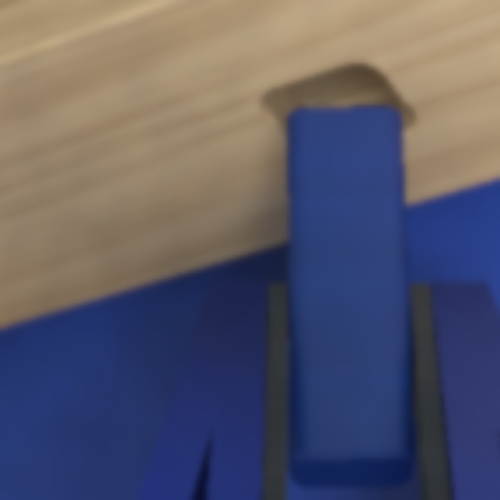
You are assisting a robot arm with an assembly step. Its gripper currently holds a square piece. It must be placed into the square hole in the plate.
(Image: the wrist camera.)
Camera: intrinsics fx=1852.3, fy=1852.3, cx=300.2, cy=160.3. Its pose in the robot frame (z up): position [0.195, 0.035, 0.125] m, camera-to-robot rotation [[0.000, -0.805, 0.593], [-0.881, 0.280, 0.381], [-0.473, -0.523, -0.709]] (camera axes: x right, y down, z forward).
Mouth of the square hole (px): (339, 114)
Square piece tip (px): (343, 128)
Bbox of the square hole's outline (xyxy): [253, 59, 423, 164]
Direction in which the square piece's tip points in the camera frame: [-0.01, -0.91, 0.42]
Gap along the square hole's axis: 1.9 mm
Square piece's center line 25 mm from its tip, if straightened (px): (348, 409)
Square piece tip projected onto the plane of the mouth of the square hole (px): (343, 109)

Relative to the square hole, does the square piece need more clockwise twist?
No.

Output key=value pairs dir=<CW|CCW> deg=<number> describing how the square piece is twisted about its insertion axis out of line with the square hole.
dir=CW deg=28

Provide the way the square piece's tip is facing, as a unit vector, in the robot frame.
[0.98, -0.08, 0.19]

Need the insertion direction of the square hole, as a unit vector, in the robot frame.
[1.00, 0.00, 0.00]

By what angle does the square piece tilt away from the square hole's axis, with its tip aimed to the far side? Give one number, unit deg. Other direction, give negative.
-12

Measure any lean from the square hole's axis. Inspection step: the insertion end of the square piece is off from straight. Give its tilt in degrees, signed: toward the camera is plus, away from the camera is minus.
12°

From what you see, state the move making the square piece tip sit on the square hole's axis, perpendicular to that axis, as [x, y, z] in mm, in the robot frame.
[0.0, 0.6, -0.4]
